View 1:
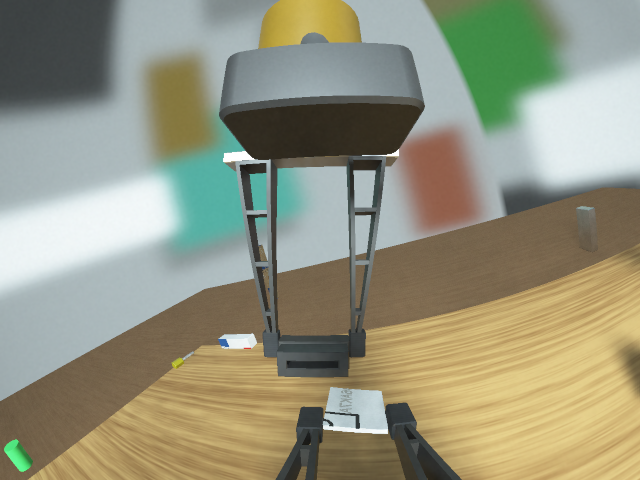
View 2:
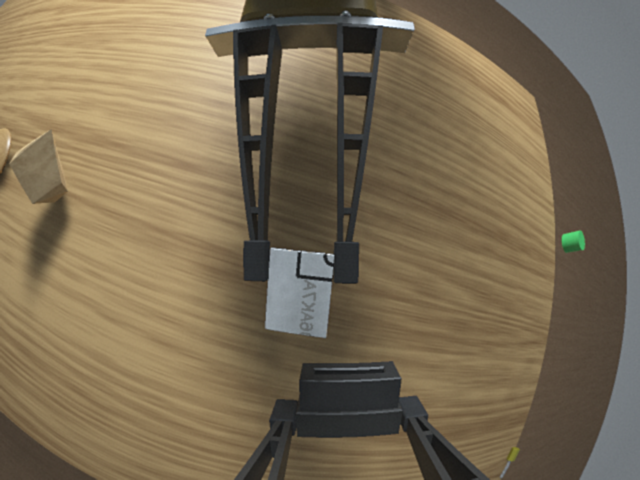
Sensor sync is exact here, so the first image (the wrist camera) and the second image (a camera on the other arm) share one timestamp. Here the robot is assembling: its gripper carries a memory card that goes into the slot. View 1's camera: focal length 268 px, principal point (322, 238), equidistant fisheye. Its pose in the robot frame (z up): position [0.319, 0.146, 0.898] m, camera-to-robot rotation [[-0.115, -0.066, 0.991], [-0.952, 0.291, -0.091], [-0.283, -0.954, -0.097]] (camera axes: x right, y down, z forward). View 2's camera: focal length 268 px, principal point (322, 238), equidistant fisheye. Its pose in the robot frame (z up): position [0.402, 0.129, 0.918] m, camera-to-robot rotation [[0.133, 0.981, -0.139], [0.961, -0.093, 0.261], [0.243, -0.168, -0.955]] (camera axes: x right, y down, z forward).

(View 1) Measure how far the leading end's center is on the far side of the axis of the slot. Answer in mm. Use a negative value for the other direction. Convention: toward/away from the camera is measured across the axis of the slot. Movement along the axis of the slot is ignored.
+9.8
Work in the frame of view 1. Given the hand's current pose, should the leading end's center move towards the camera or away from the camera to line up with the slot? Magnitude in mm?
9.8 mm towards
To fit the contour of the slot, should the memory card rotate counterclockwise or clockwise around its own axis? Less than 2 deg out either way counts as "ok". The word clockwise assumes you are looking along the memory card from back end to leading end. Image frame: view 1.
counterclockwise
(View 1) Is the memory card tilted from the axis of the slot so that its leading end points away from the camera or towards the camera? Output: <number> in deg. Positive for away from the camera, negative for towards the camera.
-1
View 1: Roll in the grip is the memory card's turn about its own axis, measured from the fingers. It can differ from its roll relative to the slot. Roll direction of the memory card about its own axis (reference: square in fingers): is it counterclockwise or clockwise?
clockwise
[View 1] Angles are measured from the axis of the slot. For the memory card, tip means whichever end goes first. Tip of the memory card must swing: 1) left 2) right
1
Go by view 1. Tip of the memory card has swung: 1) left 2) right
2
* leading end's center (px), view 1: (355, 391)
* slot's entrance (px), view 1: (312, 365)
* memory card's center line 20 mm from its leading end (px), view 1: (355, 413)
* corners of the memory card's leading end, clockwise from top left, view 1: (330, 386), (381, 390), (380, 394), (330, 390)
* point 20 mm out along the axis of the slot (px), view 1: (309, 382)
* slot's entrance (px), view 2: (349, 371)
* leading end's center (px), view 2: (295, 333)
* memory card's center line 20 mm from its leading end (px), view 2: (299, 283)
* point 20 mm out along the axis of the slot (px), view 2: (351, 321)
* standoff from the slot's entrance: 11.9 mm
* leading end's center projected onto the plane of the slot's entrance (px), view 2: (296, 359)
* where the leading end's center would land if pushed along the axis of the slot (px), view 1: (353, 380)
